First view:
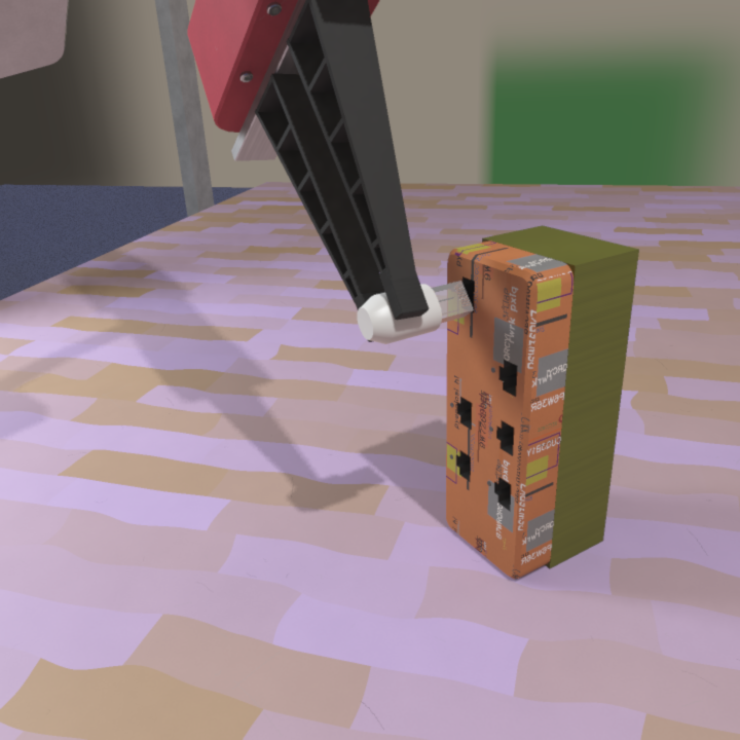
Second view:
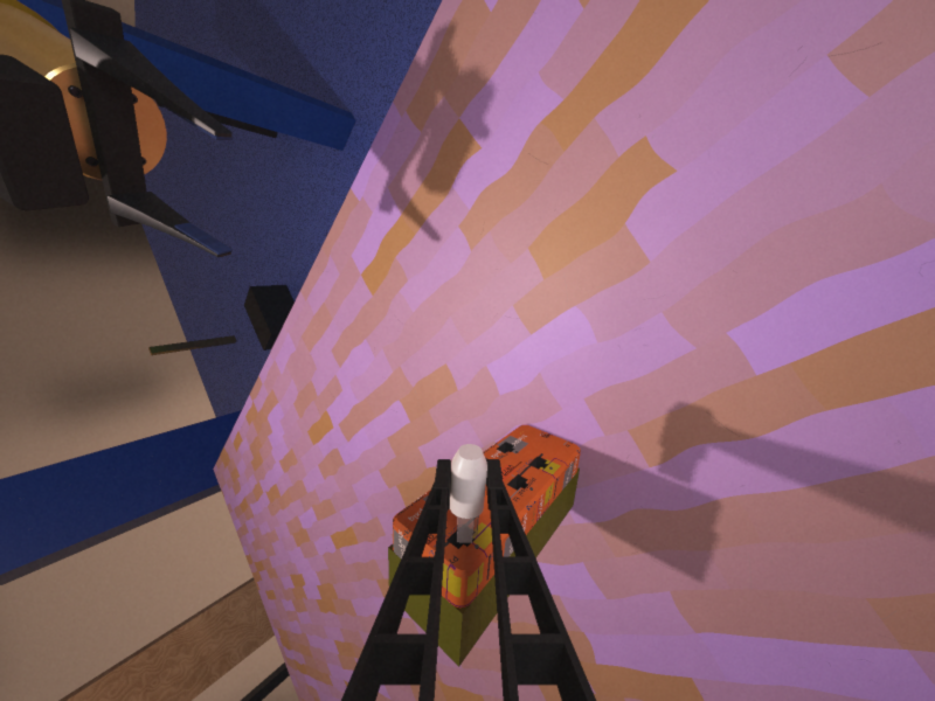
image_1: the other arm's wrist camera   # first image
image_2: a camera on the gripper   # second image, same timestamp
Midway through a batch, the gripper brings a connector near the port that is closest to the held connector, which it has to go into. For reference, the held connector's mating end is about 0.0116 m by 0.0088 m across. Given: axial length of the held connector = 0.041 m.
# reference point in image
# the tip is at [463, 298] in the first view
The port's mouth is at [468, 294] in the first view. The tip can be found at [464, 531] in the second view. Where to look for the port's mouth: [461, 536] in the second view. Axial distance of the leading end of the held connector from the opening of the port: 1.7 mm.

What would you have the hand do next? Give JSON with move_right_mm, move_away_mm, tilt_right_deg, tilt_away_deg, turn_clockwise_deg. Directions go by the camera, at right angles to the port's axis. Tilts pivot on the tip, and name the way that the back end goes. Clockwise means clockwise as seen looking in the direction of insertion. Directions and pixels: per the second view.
{"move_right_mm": -1.3, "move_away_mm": -0.7, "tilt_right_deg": -1, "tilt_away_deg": 0, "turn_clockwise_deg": 39}
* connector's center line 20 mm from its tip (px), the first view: [417, 310]
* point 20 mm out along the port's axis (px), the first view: [422, 306]
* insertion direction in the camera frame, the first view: [0.85, -0.25, 0.46]
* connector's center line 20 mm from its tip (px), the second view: [467, 494]
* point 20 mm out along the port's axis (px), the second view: [463, 498]
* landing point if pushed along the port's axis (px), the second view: [464, 534]
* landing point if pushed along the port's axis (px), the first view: [466, 297]
